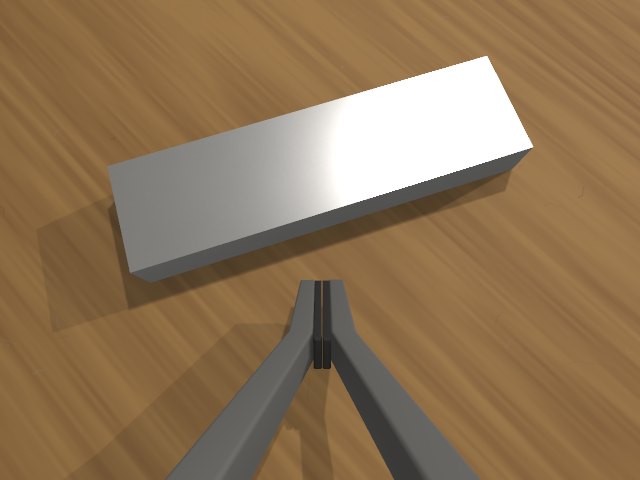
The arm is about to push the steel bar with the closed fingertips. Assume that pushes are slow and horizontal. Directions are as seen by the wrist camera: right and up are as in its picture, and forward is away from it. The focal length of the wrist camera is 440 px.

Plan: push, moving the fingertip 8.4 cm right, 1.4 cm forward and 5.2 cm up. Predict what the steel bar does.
It slides along with almost no turn.

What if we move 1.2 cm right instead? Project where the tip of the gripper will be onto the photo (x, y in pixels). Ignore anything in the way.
(363, 293)

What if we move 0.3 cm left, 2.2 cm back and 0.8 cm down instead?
(309, 334)

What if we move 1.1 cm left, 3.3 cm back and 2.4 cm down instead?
(271, 419)

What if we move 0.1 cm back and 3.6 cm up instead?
(322, 170)

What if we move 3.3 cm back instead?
(322, 311)
